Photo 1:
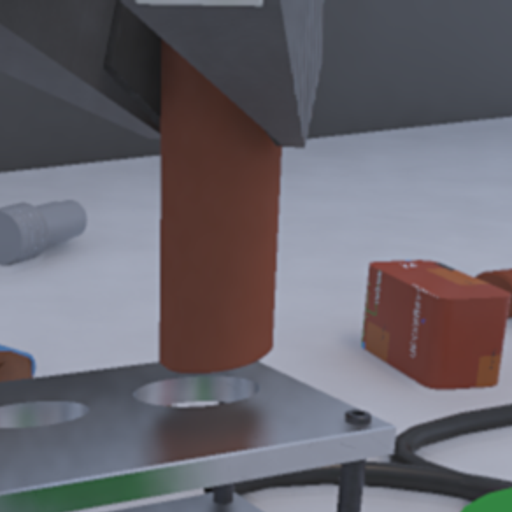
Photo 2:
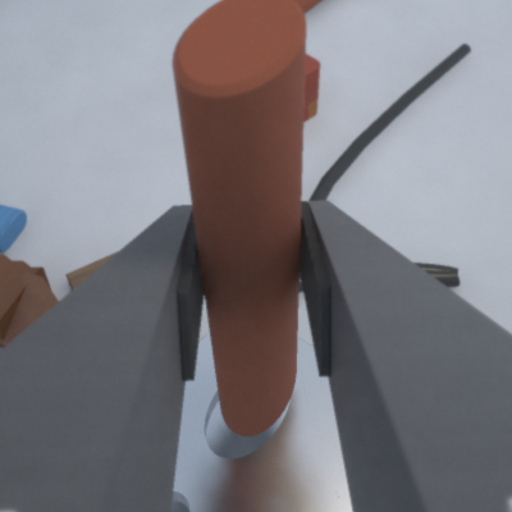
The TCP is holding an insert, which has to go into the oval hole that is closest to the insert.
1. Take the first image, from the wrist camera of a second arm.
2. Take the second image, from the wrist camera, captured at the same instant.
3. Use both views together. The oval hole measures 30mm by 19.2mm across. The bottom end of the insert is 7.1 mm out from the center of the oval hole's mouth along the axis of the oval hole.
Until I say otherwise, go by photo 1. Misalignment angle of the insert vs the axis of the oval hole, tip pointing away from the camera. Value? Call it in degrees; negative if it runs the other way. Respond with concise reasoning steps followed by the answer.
If it were straight, the insert would be seen about 74° from end-on
It's seen about 73° from end-on
Its rear end leans 74 - 73 = 1° towards the camera, so its tip points away from the camera
=> 1
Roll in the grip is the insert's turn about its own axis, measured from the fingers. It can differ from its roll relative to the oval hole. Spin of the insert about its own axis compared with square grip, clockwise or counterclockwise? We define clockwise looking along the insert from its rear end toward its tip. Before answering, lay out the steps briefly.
Across its tip, its midline runs from (189, 349) to (245, 366)
Square in the fingers, that would run from (181, 353) to (252, 362)
So it's rolled about 22° clockwise
=> Clockwise
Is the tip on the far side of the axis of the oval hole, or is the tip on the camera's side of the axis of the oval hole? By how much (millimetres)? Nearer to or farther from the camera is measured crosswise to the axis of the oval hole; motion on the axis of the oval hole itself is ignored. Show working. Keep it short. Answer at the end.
Photo 1: tip at (216, 357), oval hole at (197, 390)
Photo 2: tip at (258, 381), oval hole at (248, 405)
Let g be the gap along the axis, d the offset away from photo 1's camera, and s the offset to the right in photo 1
s ≈ 3.7 mm
In photo 1 it looks 7.3 mm out along the axis: 0.95 g + 0.3 d = 7.3
In photo 2 it looks 5.6 mm out along the axis: 0.44 g + 0.85 d + 0.3 s = 5.6
Solving: g = 7.2 mm, d = 1.6 mm
=> 1.6 mm to the far side
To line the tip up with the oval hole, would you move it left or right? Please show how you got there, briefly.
Tip at (216, 357), oval hole at (197, 390)
Gap along the axis ≈ 7.1 mm
Pushed straight in, it lands at (214, 389)
Its miss has a component of 16.8 px right
Scale that way ≈ 4.61 px/mm
Offset = 16.8 / 4.61 = 3.6 mm
=> Left
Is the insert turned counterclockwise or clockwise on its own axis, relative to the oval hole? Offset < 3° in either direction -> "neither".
Counterclockwise
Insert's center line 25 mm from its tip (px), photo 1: (219, 242)
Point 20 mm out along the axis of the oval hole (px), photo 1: (202, 300)
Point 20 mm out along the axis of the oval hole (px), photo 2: (247, 366)
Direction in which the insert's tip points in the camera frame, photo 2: [0.04, 0.78, 0.63]
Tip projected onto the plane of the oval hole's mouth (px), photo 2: (259, 395)
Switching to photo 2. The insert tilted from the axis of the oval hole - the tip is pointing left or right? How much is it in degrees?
1° right
